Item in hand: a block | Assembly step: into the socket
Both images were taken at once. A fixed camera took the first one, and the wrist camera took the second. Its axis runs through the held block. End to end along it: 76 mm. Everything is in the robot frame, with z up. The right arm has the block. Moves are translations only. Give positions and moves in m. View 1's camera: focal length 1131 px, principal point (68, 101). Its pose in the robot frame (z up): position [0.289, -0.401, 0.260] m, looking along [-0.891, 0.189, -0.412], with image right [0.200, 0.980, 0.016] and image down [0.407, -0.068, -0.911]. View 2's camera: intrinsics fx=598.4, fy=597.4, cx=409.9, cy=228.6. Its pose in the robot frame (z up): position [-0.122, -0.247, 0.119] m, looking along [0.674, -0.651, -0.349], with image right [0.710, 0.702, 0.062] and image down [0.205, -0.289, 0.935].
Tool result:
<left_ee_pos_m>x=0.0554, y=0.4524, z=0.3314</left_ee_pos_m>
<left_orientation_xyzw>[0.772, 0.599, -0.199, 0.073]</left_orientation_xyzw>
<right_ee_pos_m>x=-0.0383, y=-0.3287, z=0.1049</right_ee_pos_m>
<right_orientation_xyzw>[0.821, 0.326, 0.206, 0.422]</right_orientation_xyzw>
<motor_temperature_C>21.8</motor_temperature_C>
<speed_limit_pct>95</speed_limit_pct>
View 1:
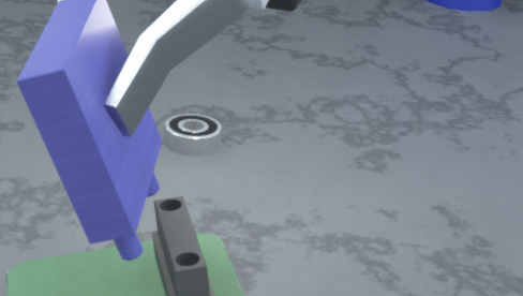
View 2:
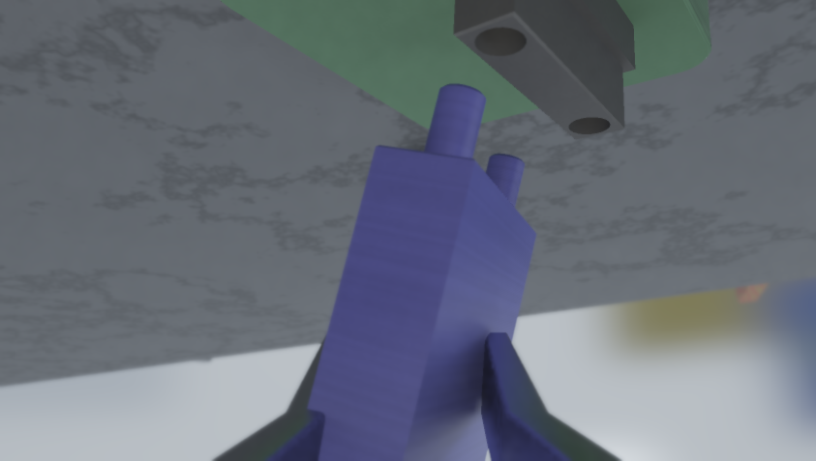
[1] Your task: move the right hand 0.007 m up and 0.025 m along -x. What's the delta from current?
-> x=-0.0250, y=0.0000, z=0.0070
